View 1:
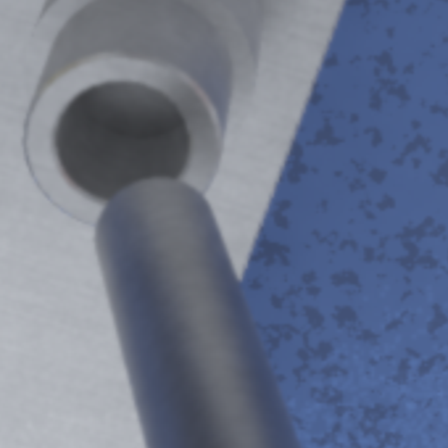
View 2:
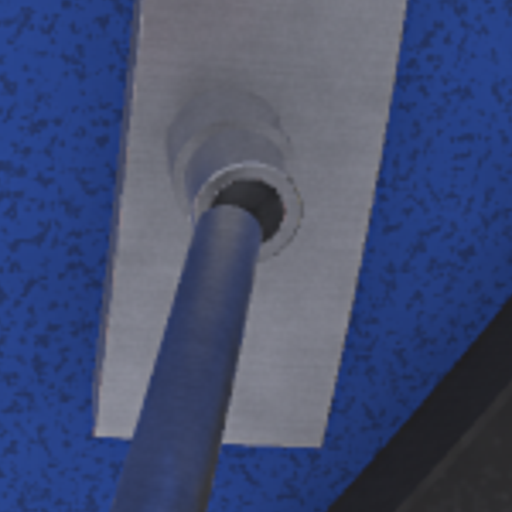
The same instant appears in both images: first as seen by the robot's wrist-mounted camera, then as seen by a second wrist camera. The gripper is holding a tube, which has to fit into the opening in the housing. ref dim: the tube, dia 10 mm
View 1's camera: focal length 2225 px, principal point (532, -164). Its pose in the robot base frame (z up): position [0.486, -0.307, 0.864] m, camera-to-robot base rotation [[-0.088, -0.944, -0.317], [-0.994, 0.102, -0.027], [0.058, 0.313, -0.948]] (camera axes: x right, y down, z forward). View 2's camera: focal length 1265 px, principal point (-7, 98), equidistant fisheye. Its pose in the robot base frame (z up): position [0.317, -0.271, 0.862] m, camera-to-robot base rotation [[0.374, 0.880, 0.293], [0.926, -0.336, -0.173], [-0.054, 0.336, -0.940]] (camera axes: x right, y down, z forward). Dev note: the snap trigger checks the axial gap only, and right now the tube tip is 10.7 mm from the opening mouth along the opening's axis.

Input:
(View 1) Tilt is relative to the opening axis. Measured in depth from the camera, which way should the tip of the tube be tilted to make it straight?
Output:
Toward the camera
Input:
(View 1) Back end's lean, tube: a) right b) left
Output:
a
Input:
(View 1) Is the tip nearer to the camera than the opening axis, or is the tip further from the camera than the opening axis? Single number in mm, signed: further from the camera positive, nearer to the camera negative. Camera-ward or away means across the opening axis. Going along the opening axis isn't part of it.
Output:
+1.8
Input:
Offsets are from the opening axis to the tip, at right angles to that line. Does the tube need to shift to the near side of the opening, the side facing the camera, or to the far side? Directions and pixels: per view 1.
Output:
near
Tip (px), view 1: (155, 233)
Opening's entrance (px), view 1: (122, 144)
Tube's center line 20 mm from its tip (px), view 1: (193, 353)
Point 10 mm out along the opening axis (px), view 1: (108, 198)
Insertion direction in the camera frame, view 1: [-0.06, -0.31, 0.95]
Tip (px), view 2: (227, 235)
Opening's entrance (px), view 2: (247, 215)
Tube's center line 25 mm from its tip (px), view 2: (204, 332)
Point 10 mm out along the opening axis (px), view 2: (256, 244)
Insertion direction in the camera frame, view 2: [0.05, -0.34, 0.94]
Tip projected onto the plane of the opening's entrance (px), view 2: (219, 204)
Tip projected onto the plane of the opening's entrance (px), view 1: (167, 173)
